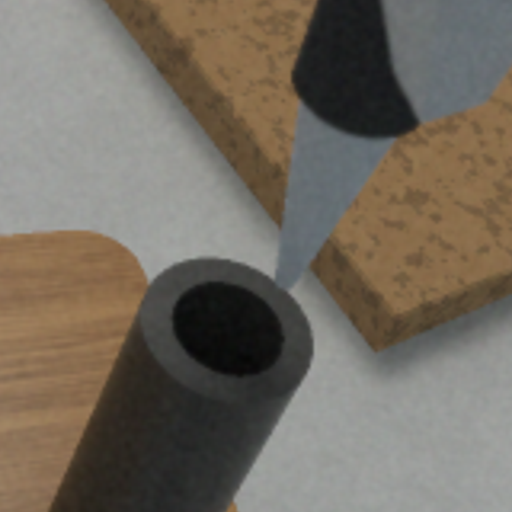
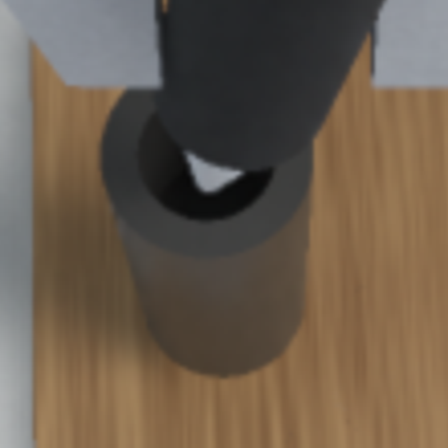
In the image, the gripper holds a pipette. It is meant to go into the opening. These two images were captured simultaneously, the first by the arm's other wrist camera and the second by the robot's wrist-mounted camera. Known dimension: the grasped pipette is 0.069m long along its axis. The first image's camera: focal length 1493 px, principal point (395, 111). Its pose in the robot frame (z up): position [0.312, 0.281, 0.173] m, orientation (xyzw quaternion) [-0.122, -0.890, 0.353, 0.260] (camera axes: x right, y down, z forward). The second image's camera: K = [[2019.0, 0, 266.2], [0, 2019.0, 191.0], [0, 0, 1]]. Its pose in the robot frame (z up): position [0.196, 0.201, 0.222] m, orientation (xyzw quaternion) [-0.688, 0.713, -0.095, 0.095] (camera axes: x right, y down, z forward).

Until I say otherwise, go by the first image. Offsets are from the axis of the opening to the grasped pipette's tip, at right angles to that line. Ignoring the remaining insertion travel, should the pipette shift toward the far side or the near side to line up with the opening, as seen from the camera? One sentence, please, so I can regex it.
It should shift toward the near side.
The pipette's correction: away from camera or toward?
Toward the camera.
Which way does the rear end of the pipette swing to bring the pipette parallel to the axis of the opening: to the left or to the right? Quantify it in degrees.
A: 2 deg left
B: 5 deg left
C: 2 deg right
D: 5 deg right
D
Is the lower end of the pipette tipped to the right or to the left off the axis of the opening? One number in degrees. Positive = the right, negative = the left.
5
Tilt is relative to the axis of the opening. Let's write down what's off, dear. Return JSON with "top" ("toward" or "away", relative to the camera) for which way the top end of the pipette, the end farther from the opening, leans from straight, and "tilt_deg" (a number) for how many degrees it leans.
{"top": "away", "tilt_deg": 5}
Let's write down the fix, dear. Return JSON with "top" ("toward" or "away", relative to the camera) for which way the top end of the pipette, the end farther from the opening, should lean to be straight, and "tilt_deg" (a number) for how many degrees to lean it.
{"top": "toward", "tilt_deg": 5}
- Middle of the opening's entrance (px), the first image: (228, 328)
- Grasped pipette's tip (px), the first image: (284, 282)
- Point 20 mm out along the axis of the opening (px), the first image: (295, 197)
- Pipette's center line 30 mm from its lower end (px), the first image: (379, 39)
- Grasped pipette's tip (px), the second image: (208, 179)
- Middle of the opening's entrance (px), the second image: (207, 153)
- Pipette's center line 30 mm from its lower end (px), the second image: (252, 54)
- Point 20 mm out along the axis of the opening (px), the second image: (198, 77)
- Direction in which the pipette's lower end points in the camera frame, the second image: [-0.12, 0.27, 0.95]
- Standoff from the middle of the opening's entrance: 6.4 mm
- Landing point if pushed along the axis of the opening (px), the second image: (211, 199)
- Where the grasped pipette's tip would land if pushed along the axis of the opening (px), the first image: (263, 321)
